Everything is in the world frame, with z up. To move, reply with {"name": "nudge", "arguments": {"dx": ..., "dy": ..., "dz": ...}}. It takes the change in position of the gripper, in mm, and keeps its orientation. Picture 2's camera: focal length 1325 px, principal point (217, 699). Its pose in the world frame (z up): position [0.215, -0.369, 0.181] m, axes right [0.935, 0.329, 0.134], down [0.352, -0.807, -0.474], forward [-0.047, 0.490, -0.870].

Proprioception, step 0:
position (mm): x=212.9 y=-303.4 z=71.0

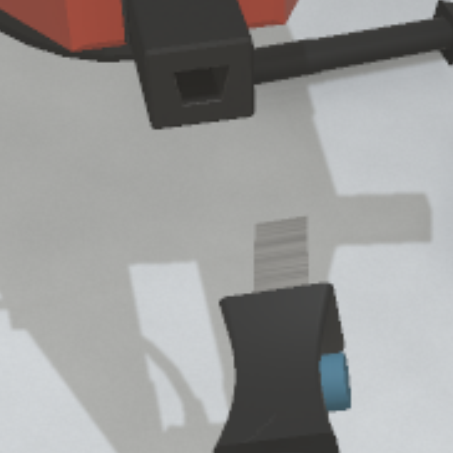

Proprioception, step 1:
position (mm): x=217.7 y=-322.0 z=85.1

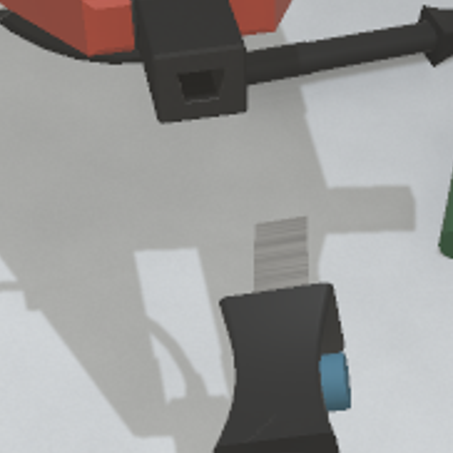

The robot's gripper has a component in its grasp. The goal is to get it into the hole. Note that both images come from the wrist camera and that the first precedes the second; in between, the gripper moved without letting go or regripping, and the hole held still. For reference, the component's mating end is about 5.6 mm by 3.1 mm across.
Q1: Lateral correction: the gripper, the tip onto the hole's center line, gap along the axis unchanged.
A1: {"name": "nudge", "arguments": {"dx": -3.2, "dy": -1.8, "dz": -0.8}}
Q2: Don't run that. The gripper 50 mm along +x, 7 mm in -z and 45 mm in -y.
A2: {"name": "nudge", "arguments": {"dx": 50.0, "dy": -45.0, "dz": -7.0}}
